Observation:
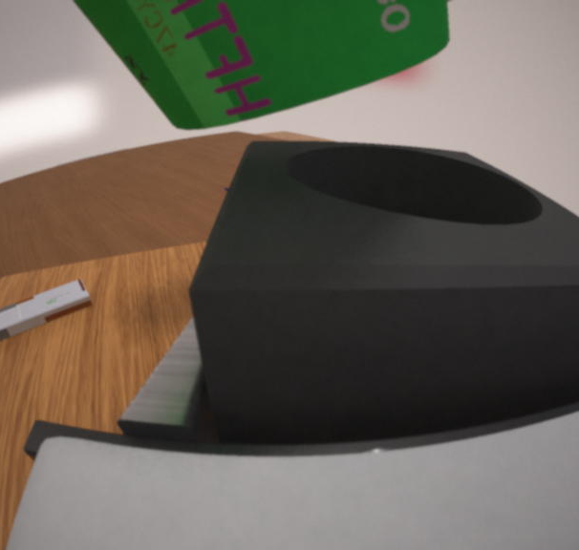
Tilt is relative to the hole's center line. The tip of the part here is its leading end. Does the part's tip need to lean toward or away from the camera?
It needs to lean toward the camera.
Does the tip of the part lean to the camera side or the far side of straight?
It leans to the far side, by 19°.
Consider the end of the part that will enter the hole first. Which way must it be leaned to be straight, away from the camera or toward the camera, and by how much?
Toward the camera, 19°
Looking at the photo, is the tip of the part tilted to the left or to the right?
To the right.
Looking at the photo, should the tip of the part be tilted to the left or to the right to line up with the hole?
To the left.
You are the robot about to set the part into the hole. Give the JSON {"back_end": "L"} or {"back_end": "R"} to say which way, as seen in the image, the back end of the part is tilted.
{"back_end": "L"}
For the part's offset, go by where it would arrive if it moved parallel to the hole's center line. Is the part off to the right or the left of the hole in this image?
The left
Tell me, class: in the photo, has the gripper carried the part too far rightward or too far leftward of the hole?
It has carried it too far leftward.
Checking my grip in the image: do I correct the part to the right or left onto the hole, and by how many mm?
Right, 23.8 mm
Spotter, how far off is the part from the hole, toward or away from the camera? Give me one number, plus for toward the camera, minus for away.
+7.6 mm
